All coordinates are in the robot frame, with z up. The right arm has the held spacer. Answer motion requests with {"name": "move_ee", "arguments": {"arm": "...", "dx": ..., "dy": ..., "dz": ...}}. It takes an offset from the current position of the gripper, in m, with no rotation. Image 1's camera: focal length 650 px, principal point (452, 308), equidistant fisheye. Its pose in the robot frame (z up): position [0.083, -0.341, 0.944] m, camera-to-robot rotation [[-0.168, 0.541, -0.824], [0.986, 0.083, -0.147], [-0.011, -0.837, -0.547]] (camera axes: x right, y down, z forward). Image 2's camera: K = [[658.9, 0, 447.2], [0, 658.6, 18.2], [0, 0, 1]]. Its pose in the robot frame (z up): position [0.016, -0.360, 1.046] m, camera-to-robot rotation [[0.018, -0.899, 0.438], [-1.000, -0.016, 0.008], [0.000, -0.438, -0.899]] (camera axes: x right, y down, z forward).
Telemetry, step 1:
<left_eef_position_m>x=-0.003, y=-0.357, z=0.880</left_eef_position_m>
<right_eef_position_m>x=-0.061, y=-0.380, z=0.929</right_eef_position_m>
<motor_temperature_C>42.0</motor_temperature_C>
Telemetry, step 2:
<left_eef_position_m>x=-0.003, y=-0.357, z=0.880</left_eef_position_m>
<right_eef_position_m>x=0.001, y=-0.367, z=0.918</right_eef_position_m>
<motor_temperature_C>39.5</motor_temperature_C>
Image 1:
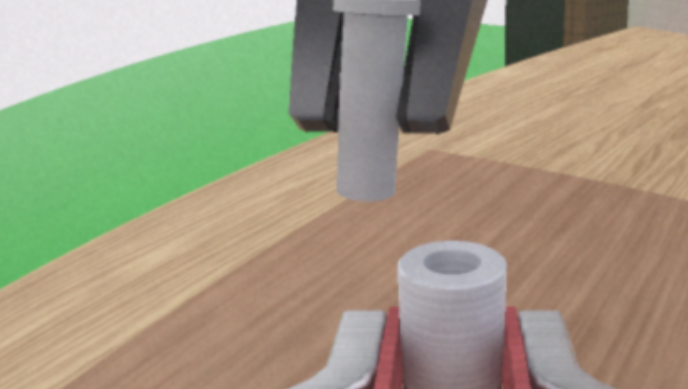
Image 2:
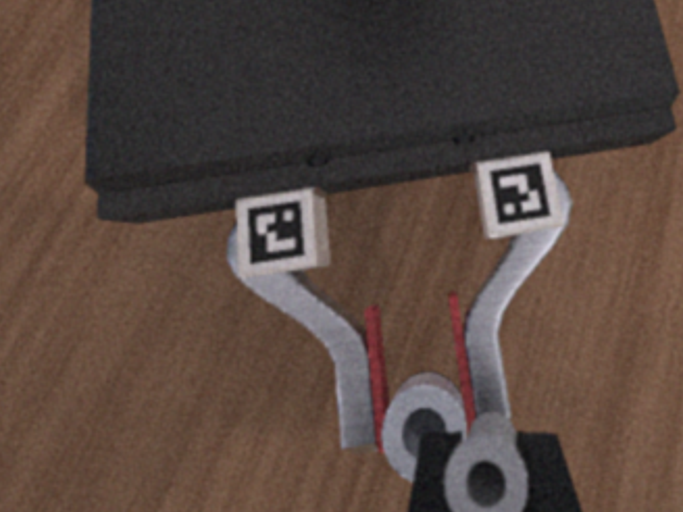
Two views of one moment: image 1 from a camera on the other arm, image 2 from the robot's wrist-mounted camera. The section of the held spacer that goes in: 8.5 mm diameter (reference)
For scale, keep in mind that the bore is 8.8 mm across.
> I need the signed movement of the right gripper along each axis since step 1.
x=0.062, y=0.013, z=-0.011
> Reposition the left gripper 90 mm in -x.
{"name": "move_ee", "arguments": {"arm": "left", "dx": -0.090, "dy": 0.000, "dz": 0.000}}
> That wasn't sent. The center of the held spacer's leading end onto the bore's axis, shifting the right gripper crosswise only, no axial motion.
{"name": "move_ee", "arguments": {"arm": "right", "dx": -0.001, "dy": 0.012, "dz": 0.000}}
